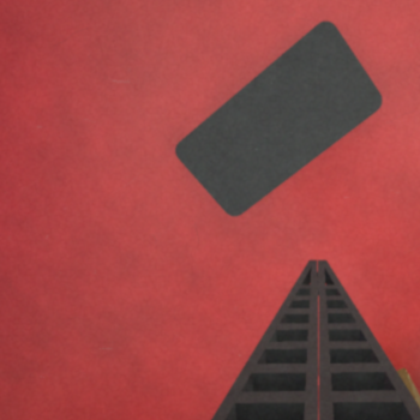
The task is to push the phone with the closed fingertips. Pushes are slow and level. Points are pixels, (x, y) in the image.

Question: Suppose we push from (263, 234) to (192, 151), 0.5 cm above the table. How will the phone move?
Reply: It slides, and turns clockwise by about 35° (seen from above).
